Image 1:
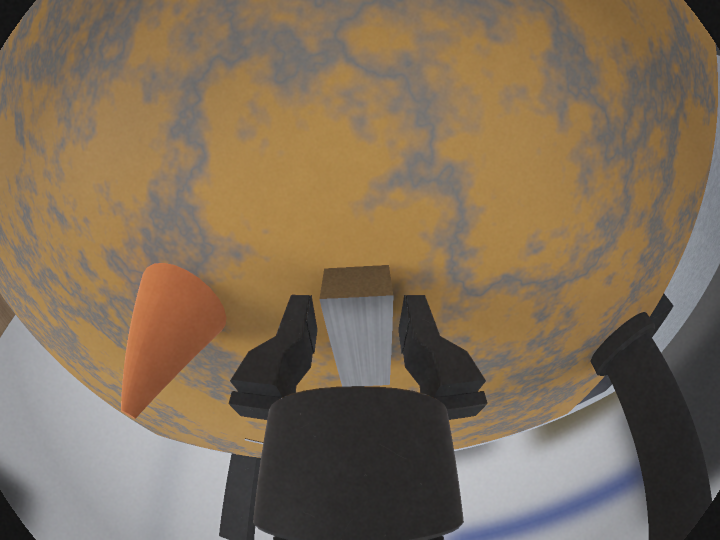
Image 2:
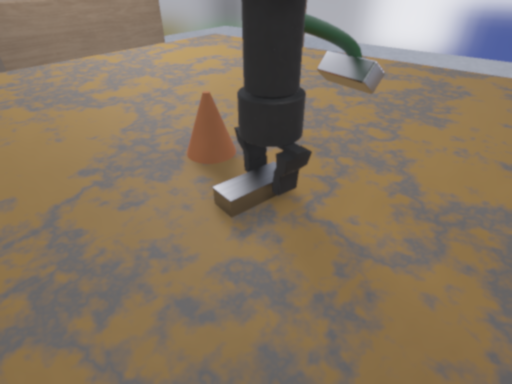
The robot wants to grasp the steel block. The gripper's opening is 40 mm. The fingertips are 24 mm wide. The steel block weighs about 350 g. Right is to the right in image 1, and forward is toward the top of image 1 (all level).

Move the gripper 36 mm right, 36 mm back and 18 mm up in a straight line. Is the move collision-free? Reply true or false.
false
